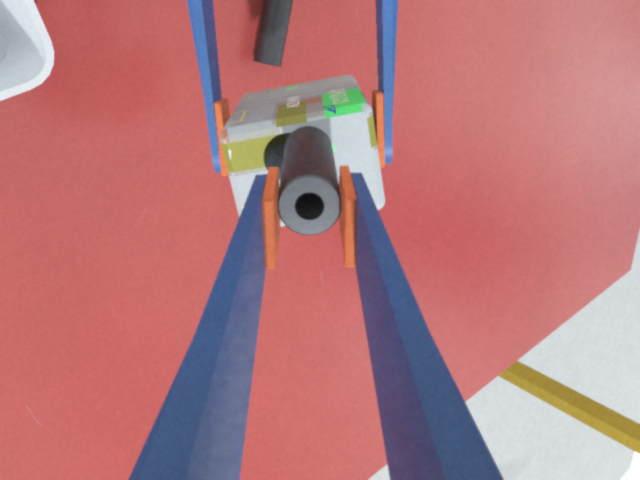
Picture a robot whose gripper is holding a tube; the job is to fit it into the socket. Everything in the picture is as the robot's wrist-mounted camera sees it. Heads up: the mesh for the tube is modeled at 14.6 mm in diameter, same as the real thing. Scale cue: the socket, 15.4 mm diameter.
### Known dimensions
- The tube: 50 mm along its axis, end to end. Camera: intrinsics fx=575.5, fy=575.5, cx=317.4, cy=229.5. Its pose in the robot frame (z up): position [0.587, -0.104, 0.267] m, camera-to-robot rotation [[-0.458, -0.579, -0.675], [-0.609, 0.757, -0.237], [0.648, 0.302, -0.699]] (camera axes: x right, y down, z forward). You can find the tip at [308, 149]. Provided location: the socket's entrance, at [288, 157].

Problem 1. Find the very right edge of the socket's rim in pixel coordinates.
[313, 158]
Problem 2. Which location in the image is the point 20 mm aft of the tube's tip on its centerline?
[308, 168]
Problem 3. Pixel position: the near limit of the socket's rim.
[289, 133]
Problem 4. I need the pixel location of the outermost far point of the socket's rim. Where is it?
[287, 181]
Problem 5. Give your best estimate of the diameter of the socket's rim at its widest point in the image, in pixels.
50
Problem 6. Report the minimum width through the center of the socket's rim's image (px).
48
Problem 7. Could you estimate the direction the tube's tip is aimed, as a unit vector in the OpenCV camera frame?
[-0.02, -0.38, 0.92]
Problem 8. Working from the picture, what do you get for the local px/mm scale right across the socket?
3.3
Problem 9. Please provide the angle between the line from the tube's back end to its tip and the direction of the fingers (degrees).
0
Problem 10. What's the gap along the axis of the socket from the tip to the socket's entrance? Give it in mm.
0 mm
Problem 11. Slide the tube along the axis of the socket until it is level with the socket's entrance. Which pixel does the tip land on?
[308, 149]
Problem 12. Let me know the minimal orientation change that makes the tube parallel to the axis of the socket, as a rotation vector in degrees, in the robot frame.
[0, 0, 0]
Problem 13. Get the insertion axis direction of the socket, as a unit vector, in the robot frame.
[-0.39, -0.50, -0.77]
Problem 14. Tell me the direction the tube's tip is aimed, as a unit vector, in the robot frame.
[-0.39, -0.50, -0.77]
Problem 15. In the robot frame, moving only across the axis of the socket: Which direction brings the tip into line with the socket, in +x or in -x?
+x
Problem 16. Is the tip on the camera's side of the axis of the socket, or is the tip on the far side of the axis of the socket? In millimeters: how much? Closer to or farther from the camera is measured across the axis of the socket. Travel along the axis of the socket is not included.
3 mm to the camera's side
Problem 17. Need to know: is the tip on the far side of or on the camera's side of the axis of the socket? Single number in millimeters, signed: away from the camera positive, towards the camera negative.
-3
